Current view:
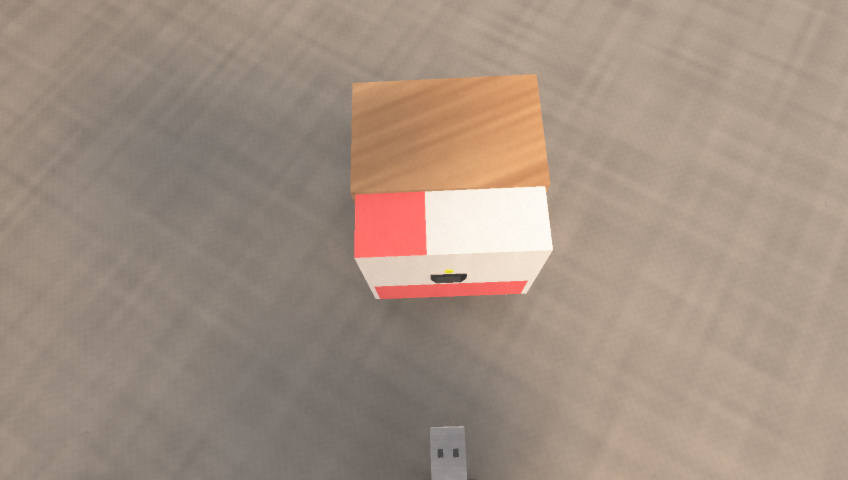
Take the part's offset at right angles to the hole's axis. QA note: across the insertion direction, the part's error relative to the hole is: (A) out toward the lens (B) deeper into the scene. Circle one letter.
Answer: B
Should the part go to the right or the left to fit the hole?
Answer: It should go to the right.
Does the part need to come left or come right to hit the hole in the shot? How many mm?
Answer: Right, 2 mm
